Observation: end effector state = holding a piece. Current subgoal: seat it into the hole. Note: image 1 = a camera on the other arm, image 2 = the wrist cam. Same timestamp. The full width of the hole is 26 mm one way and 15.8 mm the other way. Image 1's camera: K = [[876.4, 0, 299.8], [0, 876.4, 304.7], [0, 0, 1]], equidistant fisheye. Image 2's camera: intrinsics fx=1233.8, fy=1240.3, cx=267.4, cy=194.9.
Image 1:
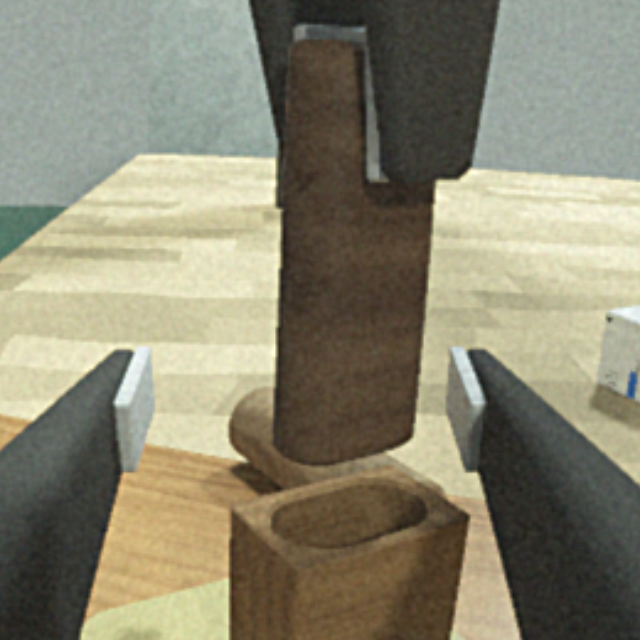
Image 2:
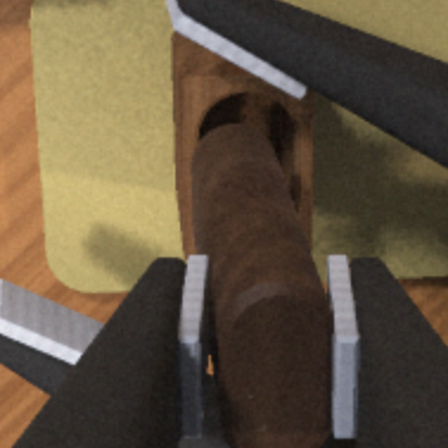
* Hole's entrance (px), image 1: [351, 510]
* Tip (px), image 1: [344, 444]
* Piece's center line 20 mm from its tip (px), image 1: [352, 316]
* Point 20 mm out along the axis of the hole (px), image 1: [360, 389]
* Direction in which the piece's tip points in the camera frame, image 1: [-0.05, 0.96, 0.27]
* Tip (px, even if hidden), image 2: [233, 193]
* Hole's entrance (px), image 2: [247, 171]
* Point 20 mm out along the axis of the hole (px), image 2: [260, 216]
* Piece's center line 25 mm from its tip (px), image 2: [249, 258]
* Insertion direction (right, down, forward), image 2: [-0.11, -0.35, 0.93]
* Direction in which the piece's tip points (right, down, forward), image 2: [-0.11, -0.35, 0.93]
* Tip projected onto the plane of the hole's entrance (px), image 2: [228, 171]
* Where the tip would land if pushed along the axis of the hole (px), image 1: [339, 502]
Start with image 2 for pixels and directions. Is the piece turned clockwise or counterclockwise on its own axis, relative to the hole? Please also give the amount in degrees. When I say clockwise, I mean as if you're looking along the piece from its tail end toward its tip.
0°
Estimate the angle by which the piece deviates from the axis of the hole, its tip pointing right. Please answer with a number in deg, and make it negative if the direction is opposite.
0
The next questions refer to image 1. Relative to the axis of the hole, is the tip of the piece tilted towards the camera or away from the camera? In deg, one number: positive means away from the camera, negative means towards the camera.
0
